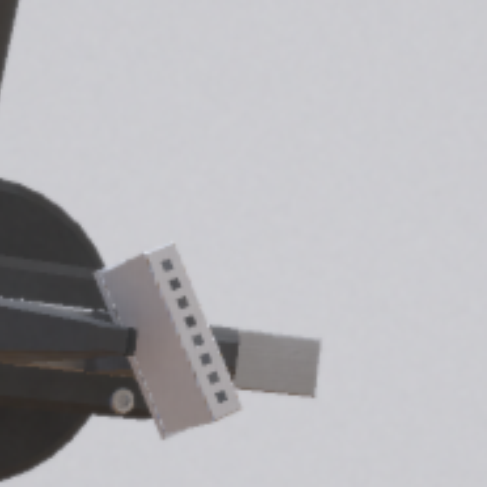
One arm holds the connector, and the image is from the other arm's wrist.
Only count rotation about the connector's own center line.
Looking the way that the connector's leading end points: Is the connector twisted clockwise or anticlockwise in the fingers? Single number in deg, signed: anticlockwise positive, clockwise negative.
-27.6
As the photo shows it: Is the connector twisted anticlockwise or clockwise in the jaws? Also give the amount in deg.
anticlockwise, 27.6 deg
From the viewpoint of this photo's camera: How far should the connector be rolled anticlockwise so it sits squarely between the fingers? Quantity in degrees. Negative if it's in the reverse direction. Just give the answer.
-27.6
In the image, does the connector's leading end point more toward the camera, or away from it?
toward
